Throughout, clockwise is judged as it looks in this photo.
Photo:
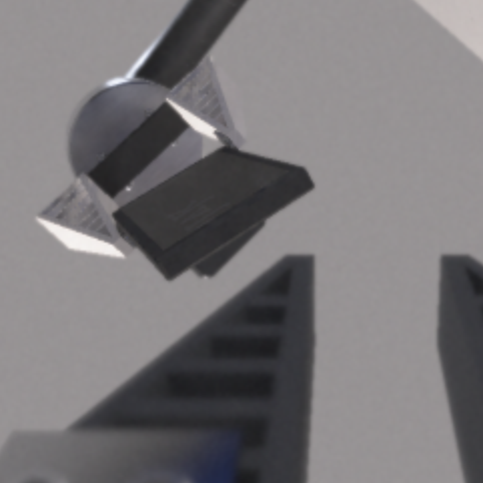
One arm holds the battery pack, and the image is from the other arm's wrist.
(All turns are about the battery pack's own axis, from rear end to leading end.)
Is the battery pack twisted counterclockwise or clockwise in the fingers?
Clockwise
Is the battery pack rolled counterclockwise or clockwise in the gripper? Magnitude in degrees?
Clockwise, 13.5°
